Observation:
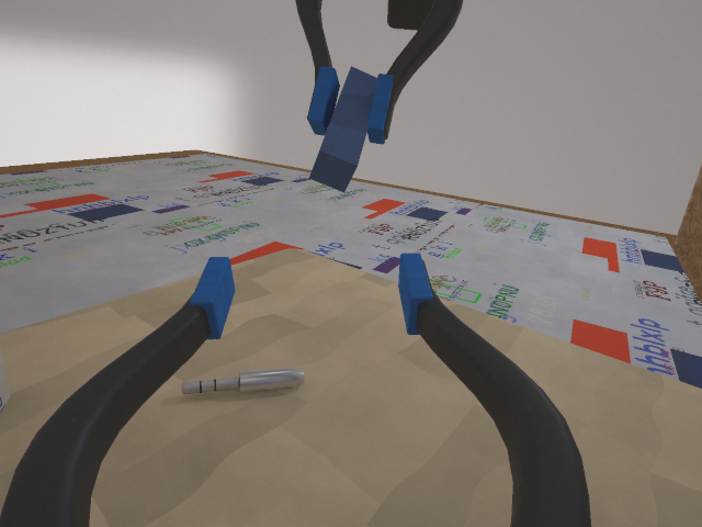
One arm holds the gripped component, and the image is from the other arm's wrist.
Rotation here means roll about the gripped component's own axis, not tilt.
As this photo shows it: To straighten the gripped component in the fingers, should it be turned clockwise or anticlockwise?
Anticlockwise
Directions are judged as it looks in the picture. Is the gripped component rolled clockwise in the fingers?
Yes
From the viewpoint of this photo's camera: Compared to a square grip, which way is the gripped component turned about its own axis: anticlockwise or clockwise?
Clockwise
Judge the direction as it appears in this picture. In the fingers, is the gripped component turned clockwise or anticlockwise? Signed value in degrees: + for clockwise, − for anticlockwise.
+20
